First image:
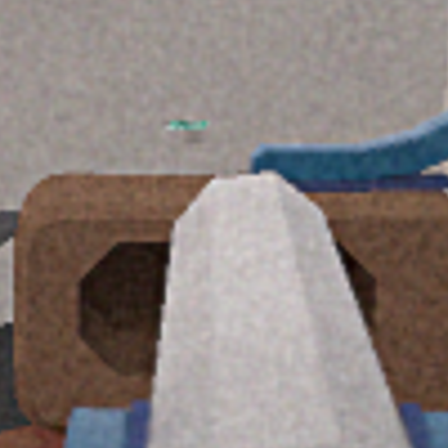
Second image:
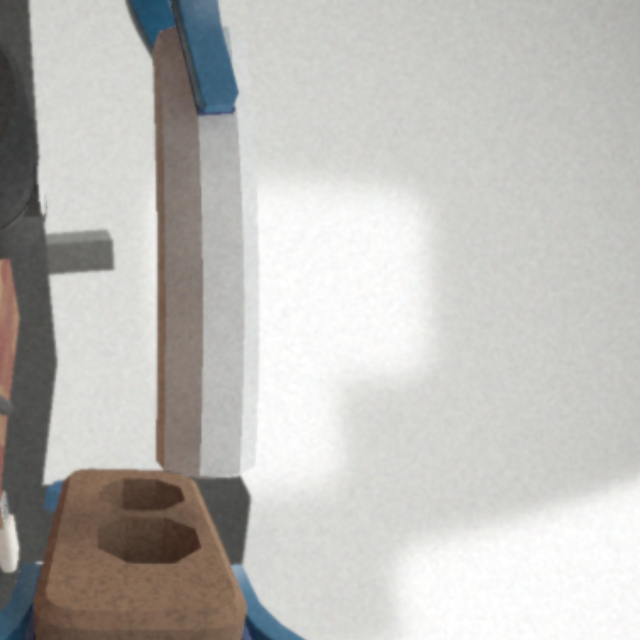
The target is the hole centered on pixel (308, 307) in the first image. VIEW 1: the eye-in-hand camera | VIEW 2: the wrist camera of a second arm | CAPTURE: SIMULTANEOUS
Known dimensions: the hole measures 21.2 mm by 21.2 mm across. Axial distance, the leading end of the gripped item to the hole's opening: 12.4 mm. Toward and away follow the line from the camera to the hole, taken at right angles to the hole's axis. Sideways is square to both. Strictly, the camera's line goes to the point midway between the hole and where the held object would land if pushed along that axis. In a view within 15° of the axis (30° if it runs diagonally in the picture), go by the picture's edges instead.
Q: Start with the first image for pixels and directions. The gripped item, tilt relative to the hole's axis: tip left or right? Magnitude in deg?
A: Right, 5°

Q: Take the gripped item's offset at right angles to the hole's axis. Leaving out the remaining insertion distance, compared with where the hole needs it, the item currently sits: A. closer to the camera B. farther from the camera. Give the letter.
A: A

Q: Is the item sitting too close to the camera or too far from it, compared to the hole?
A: Too close

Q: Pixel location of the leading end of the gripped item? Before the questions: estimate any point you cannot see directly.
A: [250, 245]

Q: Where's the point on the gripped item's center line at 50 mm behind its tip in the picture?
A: [263, 358]

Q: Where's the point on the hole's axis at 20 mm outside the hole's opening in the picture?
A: [331, 344]

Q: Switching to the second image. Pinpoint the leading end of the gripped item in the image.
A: [205, 466]

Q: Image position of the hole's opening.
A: [148, 538]

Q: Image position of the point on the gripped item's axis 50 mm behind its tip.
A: [207, 238]

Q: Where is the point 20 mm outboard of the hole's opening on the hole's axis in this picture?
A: [153, 446]

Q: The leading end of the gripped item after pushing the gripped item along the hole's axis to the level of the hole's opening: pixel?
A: [200, 516]

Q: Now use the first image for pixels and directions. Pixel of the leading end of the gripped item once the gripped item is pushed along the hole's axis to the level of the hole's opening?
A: [240, 227]
